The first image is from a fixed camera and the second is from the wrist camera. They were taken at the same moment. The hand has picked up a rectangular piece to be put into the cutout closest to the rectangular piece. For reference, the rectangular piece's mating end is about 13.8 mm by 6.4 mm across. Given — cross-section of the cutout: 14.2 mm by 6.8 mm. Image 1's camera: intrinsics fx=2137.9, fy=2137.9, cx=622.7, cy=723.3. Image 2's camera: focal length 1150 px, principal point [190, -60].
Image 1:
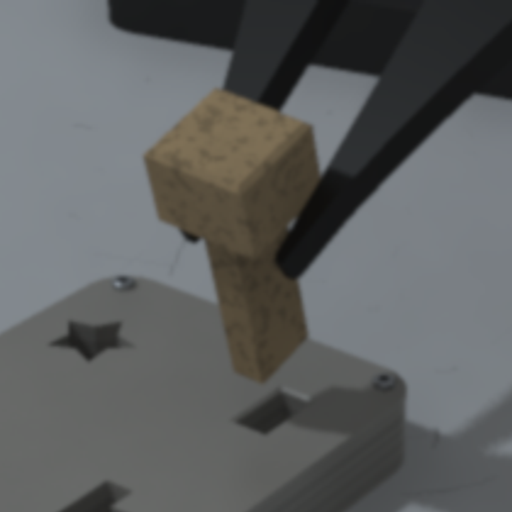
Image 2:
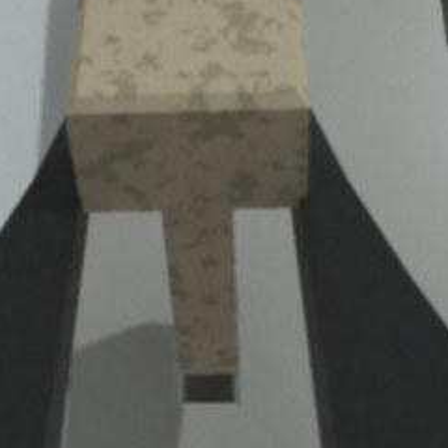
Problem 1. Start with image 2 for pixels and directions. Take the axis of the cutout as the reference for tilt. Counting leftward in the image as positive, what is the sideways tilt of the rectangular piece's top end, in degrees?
3°
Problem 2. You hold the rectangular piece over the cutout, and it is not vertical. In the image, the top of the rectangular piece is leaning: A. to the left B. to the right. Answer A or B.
A
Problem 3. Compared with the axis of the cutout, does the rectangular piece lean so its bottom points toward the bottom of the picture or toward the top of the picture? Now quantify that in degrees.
Down, 16°
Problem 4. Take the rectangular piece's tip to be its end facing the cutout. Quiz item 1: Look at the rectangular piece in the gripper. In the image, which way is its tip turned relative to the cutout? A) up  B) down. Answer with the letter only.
B
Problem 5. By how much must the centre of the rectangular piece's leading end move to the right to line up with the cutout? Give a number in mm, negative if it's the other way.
0
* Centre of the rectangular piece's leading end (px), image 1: [271, 355]
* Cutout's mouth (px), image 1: [273, 409]
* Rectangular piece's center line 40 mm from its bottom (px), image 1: [235, 177]
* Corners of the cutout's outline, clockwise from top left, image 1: [233, 420], [281, 388], [312, 399], [264, 432]
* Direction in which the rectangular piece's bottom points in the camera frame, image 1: [0.01, 0.58, 0.81]
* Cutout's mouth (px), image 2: [205, 339]
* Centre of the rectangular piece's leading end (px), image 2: [208, 316]
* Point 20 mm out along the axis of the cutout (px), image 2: [208, 295]
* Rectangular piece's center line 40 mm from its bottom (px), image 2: [191, 81]
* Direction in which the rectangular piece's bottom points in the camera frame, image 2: [0.05, 0.74, 0.67]
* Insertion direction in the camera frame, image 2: [0.00, 0.53, 0.85]
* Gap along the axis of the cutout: 11 mm
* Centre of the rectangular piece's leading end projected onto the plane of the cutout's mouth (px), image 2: [207, 339]
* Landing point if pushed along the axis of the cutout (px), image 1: [272, 409]
